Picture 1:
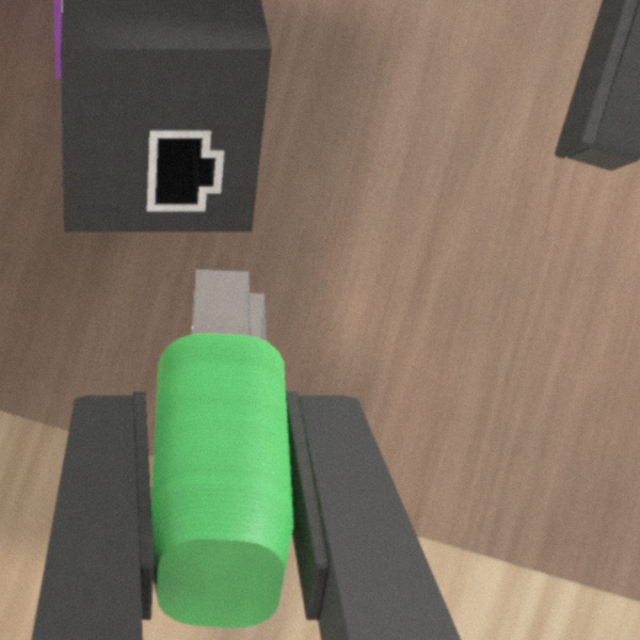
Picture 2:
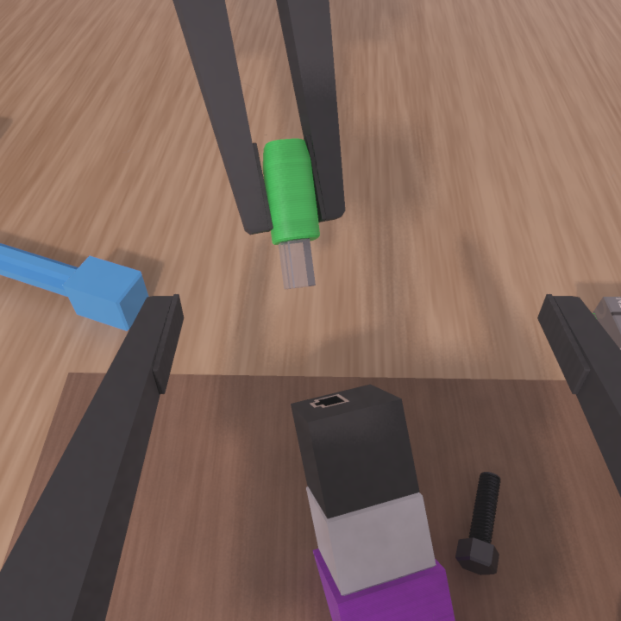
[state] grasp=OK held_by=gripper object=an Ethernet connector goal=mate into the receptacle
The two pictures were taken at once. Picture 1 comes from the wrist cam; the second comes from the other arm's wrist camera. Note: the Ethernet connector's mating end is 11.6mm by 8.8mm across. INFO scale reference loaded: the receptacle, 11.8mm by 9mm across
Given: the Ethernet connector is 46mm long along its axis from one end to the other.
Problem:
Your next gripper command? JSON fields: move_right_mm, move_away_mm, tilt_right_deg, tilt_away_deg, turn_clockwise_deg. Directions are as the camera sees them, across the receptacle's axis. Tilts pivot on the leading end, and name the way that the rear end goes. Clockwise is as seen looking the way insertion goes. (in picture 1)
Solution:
{"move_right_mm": -3.7, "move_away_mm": 4.4, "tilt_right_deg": 4, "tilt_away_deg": 1, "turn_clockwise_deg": 0}
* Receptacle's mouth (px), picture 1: (178, 172)
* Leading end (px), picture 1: (219, 306)
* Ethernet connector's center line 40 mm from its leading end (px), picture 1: (219, 542)
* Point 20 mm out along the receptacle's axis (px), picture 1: (185, 248)
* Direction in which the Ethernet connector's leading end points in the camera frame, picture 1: [0.07, -0.69, 0.72]
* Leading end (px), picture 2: (302, 287)
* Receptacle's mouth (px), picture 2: (331, 400)
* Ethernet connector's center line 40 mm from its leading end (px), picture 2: (286, 163)
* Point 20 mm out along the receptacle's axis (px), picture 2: (319, 342)
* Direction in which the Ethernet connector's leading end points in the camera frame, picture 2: [0.13, 0.99, 0.04]
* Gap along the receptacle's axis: 39.4 mm
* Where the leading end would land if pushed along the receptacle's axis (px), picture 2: (325, 405)
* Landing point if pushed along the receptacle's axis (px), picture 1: (199, 143)
